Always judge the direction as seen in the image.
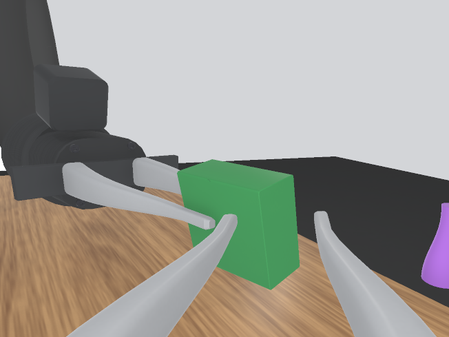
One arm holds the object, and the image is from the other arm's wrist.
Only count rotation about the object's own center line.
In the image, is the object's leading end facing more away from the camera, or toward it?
toward

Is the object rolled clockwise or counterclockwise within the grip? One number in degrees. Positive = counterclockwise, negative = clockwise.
11
